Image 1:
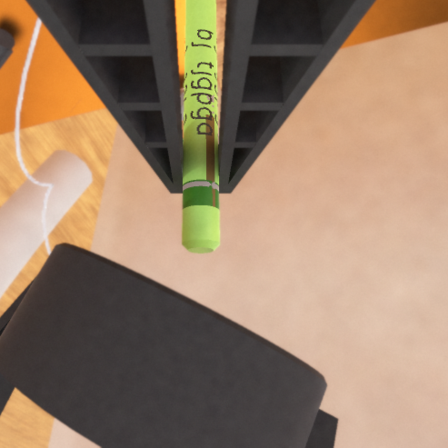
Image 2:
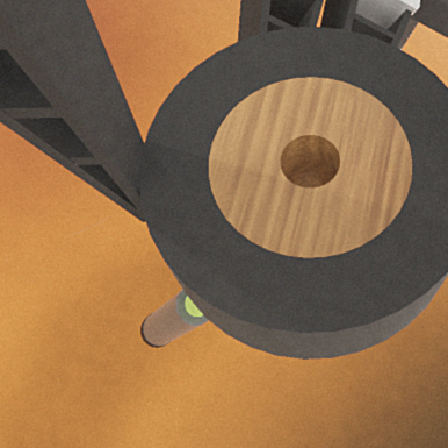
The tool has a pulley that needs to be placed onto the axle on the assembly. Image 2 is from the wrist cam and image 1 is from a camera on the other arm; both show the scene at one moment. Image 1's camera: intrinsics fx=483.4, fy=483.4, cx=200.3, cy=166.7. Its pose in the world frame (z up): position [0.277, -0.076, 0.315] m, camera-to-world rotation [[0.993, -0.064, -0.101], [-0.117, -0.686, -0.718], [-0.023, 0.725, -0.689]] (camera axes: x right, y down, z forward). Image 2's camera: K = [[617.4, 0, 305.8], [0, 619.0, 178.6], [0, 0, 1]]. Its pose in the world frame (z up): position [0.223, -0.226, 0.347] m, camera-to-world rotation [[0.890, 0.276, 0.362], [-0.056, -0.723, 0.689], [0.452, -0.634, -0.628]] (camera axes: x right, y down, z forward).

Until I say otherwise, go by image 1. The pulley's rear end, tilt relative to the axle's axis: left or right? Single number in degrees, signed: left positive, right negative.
26

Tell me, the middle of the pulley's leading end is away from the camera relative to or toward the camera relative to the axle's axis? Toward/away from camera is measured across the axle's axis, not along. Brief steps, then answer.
Image 1: leading end at [188, 310], axle at [200, 250]
Image 2: leading end at [310, 212], axle at [294, 239]
Let g be the gap along the axis, d the offset away from image 1's camera, and s the offset to the right in image 1
s ≈ -2.2 mm
In image 1 it looks 10.5 mm out along the axis: 0.97 g + 0.24 d = 10.5
In image 2 it looks 5.0 mm out along the axis: 0.49 g - 0.68 d + 0.54 s = 5.0
Solving: g = 11.1 mm, d = -1.1 mm
So: Toward

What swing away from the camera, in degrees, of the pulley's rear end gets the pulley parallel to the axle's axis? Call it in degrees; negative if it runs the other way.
-3
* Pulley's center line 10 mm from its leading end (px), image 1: [161, 365]
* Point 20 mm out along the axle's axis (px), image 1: [200, 365]
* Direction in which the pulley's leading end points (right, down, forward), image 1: [0.44, -0.84, 0.32]
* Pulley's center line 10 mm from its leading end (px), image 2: [310, 188]
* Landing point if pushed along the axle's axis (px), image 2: [286, 230]
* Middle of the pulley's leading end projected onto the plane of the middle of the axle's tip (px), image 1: [188, 248]
